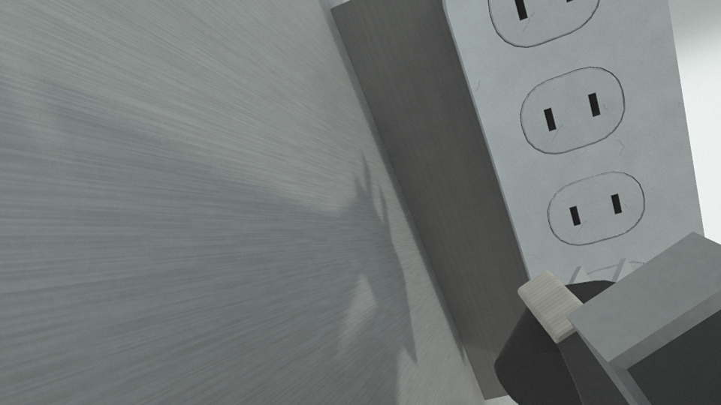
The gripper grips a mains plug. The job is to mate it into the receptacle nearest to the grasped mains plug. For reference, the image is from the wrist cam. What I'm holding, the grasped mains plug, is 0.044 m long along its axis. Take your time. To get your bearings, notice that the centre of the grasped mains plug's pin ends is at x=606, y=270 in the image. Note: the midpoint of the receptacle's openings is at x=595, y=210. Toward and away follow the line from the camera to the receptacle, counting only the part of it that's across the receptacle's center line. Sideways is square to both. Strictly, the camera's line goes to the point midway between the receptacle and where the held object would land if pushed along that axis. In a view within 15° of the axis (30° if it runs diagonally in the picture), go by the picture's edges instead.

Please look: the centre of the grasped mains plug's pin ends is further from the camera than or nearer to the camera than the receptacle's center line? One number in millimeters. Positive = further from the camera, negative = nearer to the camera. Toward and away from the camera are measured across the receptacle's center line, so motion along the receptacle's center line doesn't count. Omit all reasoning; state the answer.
2.4
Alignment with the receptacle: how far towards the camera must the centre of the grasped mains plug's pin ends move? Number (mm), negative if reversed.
2.4
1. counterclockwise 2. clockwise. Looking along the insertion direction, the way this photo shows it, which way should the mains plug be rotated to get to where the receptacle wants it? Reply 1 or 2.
2
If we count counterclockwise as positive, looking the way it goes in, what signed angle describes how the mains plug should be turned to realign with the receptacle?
-16°
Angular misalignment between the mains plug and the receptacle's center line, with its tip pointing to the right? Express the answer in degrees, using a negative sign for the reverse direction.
31
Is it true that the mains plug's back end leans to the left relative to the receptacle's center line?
yes
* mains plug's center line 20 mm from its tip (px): x=585, y=318
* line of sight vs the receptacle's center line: 31°
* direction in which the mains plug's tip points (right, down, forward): [0.57, -0.51, 0.64]
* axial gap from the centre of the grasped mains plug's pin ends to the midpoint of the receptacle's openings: 26.1 mm
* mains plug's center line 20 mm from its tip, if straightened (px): x=634, y=315
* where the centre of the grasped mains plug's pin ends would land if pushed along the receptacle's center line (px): x=578, y=227
